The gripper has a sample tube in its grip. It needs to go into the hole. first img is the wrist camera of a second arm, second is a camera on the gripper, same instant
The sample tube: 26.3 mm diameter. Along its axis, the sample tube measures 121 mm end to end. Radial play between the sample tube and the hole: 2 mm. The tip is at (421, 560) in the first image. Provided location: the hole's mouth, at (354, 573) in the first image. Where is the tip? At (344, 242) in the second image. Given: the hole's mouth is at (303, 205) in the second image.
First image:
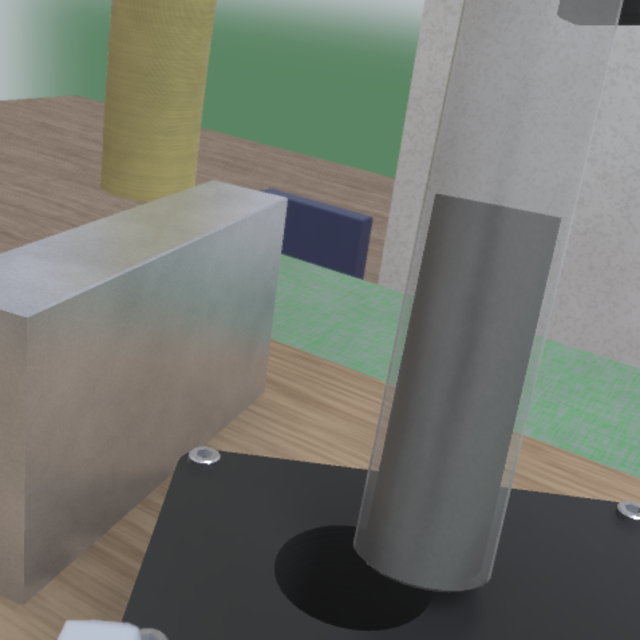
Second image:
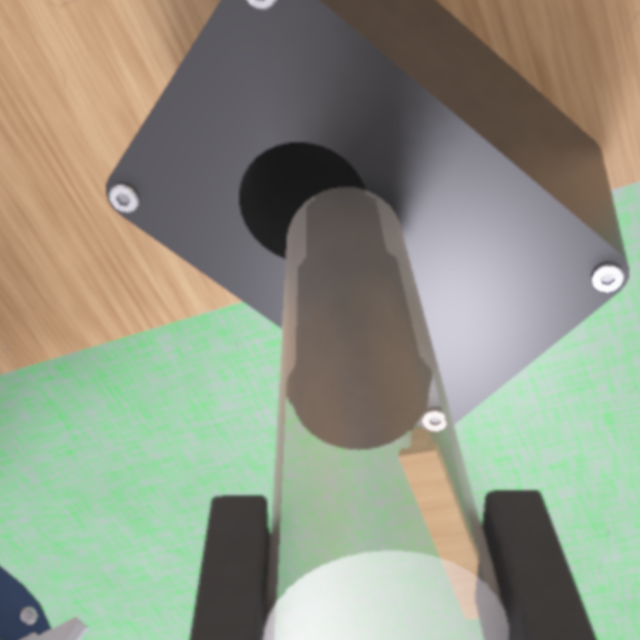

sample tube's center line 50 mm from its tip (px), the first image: (477, 301)
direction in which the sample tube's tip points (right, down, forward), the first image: [-0.19, 0.97, 0.15]
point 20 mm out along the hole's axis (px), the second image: (286, 248)
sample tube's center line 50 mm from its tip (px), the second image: (355, 343)
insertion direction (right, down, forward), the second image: [0.16, -0.62, 0.77]
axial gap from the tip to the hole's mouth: 4.1 mm
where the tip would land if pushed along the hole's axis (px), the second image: (347, 234)
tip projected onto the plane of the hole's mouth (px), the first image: (417, 578)
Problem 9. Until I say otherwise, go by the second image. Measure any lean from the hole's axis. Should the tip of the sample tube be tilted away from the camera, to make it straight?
No
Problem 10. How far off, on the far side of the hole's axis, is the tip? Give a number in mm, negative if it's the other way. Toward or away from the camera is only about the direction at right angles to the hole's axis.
3.3
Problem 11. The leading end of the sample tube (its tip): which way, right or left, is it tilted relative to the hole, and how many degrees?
Left, 7°
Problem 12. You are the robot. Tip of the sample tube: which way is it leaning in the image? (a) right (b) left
b
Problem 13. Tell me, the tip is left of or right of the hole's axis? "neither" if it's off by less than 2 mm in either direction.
right
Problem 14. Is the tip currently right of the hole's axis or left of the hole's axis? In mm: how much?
right, 11.7 mm
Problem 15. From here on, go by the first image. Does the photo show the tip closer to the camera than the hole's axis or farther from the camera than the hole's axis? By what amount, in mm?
farther, 2.8 mm
